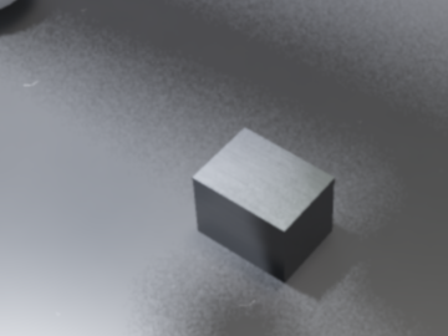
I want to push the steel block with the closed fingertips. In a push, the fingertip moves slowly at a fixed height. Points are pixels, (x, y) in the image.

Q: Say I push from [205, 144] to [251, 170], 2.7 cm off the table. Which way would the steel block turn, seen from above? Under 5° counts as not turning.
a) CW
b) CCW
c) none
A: a
